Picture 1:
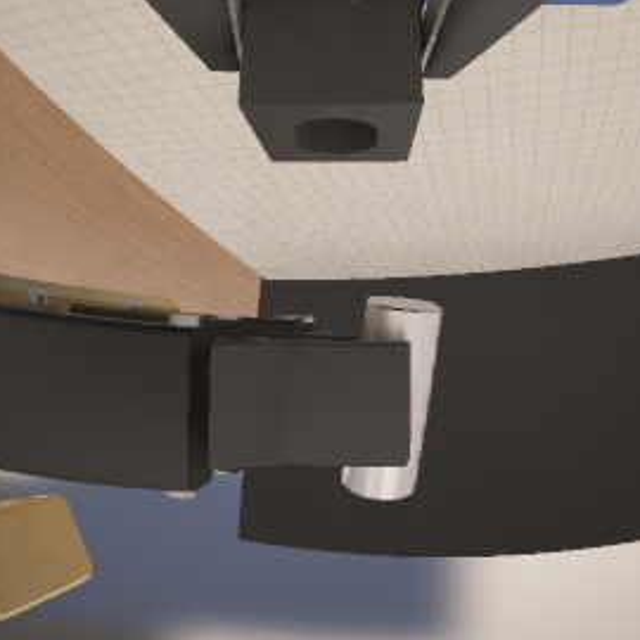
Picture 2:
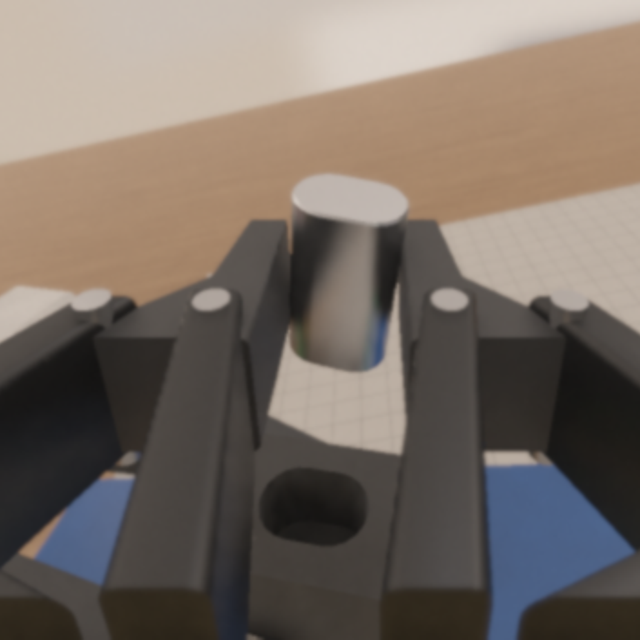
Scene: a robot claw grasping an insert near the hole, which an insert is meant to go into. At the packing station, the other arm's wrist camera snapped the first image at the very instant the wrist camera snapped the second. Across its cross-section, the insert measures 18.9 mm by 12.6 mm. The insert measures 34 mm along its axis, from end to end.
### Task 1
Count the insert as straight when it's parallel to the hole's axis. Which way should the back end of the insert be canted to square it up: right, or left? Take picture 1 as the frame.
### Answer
It should be canted right.
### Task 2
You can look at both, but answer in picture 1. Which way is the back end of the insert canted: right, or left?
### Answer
It's canted left.
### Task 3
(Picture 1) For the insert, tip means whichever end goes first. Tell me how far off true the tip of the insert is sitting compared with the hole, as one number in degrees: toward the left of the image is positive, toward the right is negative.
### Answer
-7°
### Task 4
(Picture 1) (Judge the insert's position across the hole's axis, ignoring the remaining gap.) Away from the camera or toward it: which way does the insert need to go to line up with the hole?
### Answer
toward
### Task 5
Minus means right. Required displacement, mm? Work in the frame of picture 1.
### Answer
12.0 mm
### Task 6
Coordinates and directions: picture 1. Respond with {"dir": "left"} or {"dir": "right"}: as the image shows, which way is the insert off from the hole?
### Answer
{"dir": "right"}
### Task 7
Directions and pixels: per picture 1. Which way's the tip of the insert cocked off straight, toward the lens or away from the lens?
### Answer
Toward
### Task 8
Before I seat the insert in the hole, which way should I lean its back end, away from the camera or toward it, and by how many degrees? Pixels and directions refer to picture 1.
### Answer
Toward the camera, by 7 degrees.
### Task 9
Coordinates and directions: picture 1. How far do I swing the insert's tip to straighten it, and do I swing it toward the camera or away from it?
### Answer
7°, away from the camera
